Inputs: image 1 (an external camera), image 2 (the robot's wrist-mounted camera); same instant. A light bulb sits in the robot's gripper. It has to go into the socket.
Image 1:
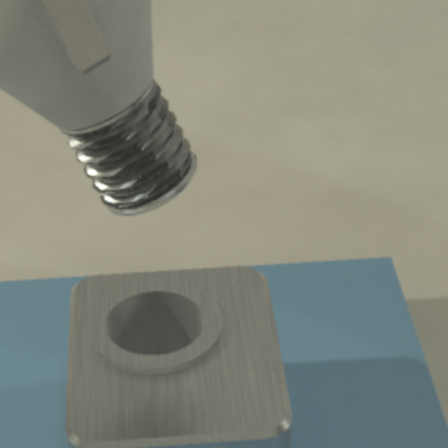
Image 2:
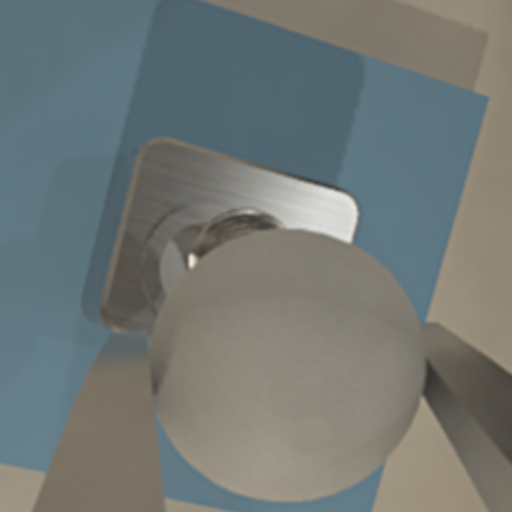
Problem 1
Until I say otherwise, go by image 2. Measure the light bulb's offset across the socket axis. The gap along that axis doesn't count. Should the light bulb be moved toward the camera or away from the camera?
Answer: away from the camera

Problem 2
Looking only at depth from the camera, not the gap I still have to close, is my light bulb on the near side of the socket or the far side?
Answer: It's on the near side.

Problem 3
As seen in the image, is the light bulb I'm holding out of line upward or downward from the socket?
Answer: upward

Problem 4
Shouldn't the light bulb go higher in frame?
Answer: No

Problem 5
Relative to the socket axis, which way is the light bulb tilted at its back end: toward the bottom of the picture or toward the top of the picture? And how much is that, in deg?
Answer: down, 21 degrees

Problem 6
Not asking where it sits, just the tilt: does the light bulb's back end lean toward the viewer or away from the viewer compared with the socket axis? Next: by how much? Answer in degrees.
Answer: toward, 10 degrees

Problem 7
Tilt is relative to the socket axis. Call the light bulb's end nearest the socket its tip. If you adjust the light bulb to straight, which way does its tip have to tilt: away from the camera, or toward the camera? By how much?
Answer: Toward the camera, 10 degrees

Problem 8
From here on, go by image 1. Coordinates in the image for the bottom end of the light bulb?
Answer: (152, 185)

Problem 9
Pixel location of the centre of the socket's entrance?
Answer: (154, 322)

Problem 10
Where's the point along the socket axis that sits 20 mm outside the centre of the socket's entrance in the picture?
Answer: (150, 262)

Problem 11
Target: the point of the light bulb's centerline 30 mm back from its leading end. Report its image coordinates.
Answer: (95, 81)

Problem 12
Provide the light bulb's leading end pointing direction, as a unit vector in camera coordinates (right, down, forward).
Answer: [0.41, 0.70, 0.59]

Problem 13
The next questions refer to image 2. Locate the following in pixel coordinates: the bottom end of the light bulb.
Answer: (242, 258)

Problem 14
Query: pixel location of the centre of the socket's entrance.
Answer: (205, 269)

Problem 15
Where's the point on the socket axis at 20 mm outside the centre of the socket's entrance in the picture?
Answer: (226, 269)

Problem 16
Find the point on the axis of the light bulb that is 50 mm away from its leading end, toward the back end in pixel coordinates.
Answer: (277, 350)

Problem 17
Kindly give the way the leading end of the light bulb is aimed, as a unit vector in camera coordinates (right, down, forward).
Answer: [-0.02, -0.49, 0.87]

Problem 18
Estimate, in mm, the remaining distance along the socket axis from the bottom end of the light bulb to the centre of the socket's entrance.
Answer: 41.3 mm

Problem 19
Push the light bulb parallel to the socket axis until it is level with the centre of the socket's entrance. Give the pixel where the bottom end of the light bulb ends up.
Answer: (196, 260)

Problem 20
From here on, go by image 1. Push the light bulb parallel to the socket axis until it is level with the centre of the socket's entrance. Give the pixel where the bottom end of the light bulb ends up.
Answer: (161, 313)
